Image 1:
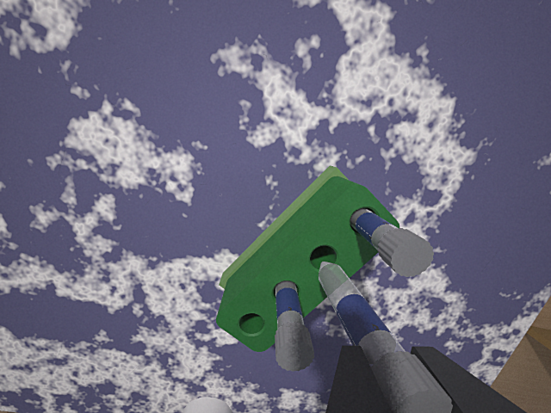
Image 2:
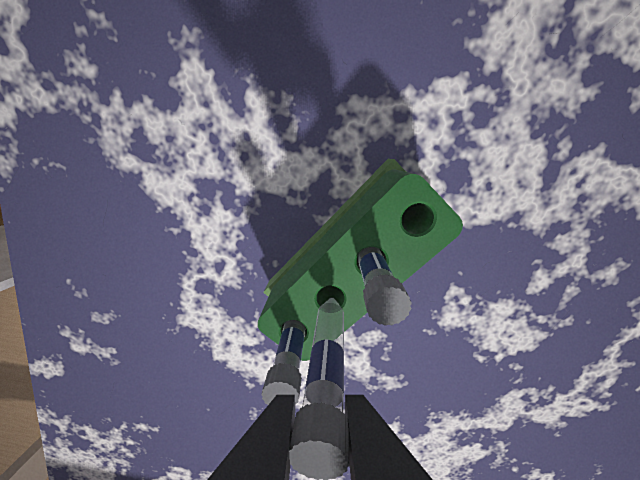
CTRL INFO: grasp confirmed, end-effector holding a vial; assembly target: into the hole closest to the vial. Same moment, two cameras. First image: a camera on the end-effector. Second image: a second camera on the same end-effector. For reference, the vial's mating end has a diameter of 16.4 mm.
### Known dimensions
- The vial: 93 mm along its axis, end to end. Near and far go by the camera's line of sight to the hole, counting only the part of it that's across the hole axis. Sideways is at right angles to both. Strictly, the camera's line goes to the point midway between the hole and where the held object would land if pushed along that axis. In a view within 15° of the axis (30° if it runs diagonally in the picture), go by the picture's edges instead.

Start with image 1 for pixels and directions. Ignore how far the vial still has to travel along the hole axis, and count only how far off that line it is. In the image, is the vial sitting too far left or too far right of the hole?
Left

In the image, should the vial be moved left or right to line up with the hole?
Right

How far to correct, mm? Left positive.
-2 mm

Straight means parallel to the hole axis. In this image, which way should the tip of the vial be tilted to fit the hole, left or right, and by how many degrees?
Right, 3.6 degrees

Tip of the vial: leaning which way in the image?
Left
